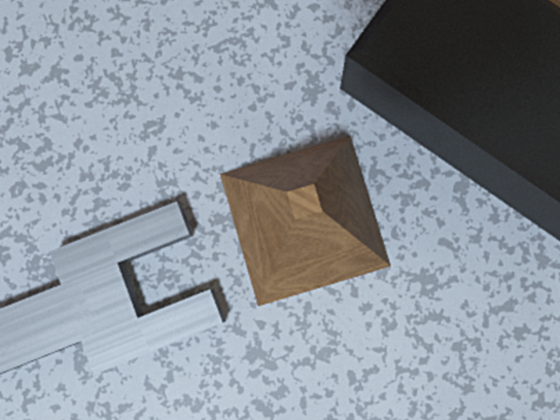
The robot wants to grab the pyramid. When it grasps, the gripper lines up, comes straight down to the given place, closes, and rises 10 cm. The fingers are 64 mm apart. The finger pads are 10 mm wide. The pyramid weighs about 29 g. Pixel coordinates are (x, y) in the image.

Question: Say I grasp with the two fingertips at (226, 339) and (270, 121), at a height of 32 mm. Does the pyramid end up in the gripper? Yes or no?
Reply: No
